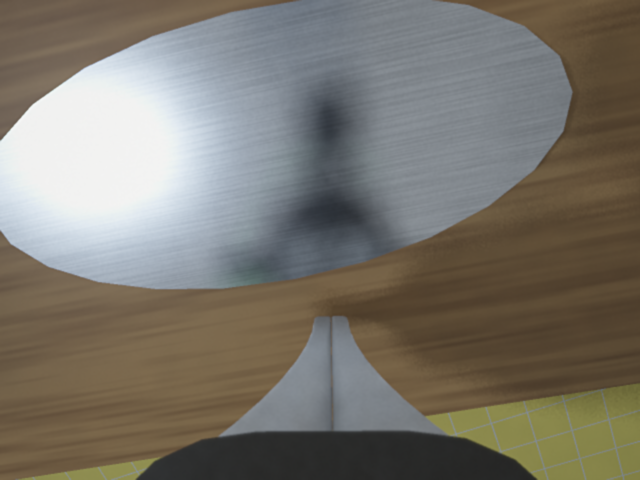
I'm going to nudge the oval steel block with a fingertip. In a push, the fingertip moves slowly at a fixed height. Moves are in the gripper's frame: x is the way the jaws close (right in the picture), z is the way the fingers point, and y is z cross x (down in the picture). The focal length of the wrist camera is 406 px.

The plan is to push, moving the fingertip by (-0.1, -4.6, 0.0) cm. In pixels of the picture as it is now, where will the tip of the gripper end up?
(327, 195)

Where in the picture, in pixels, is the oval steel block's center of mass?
(269, 154)

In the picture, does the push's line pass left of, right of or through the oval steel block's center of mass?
Right of it

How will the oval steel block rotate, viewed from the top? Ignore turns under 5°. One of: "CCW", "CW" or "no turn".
CCW

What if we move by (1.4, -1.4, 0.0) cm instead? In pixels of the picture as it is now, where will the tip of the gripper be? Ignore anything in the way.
(371, 284)

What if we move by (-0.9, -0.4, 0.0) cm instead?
(304, 310)

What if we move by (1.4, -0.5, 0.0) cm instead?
(370, 306)
